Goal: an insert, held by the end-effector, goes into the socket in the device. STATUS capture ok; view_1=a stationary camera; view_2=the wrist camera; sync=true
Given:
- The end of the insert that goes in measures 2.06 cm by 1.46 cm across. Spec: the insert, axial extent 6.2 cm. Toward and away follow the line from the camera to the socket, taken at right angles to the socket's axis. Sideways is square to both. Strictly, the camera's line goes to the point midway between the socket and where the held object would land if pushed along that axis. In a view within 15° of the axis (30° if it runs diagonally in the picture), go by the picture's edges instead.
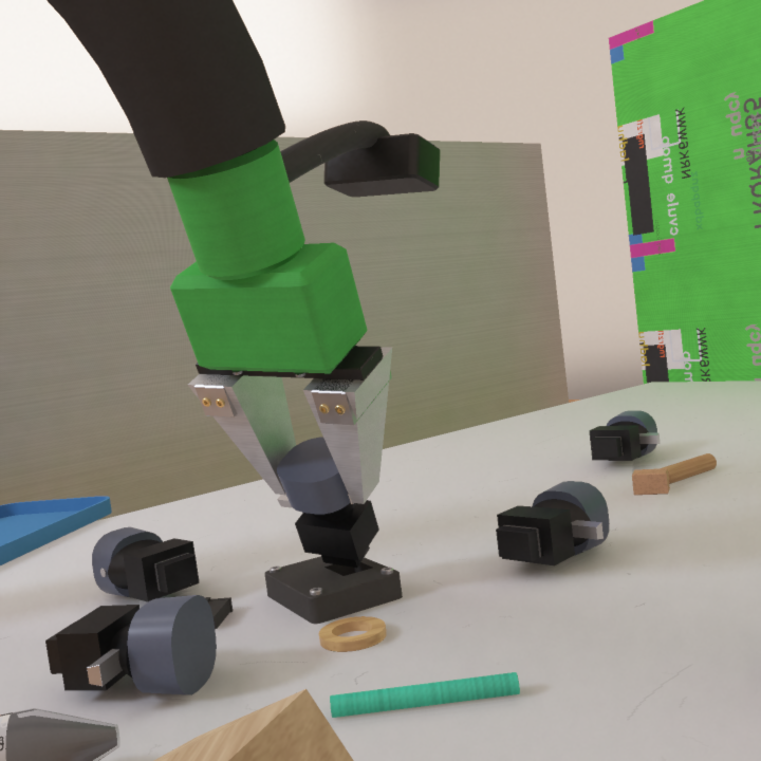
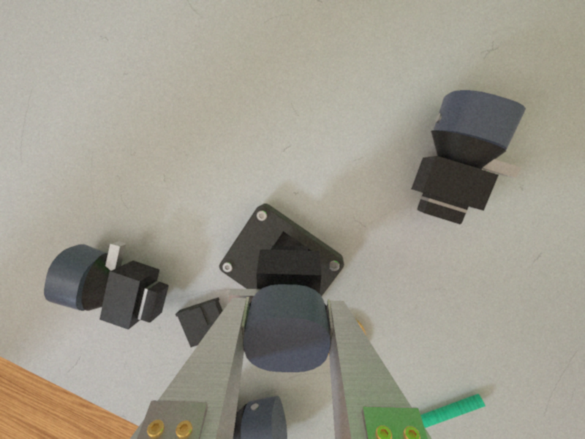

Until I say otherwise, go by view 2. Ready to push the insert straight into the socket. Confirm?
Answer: Not yet. Tilt the insert's back end 14 deg left and 21 deg towards the camera, pivoting on its tip. Turn it 31 deg clockwise, as seen from its back end. Then slide it straight in.
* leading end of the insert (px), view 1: (346, 556)
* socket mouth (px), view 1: (348, 567)
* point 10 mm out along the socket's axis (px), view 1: (346, 548)
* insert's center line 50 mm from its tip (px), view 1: (322, 479)
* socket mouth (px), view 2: (291, 253)
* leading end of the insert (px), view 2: (289, 255)
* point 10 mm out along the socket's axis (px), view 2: (289, 257)
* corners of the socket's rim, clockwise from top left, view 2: (283, 230), (315, 253), (299, 275), (267, 253)
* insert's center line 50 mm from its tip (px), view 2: (287, 323)
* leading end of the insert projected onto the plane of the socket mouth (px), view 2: (290, 252)
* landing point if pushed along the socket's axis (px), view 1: (348, 567)
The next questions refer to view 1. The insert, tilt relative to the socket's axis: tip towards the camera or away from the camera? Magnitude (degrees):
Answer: away, 23 deg
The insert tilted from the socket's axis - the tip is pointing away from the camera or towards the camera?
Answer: away
